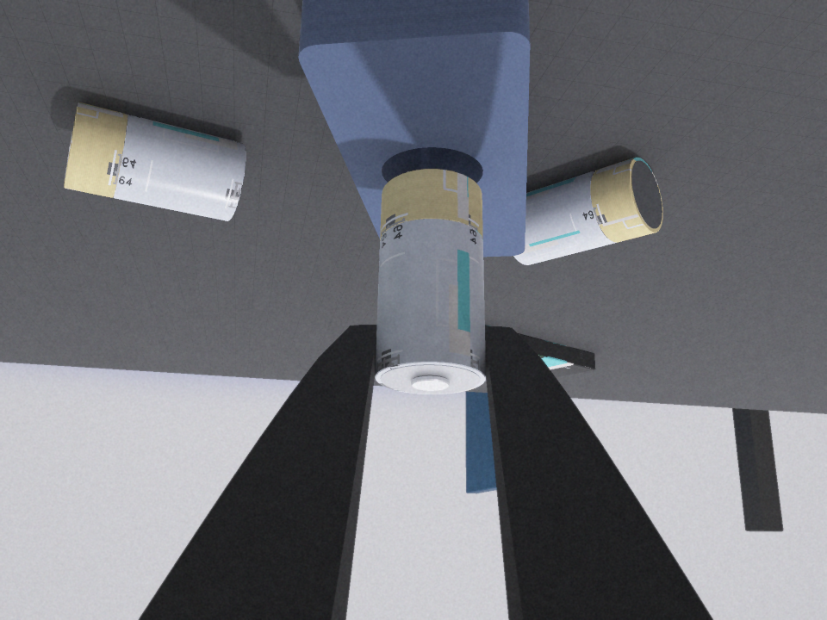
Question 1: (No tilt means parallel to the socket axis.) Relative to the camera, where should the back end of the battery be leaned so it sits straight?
Away from the camera
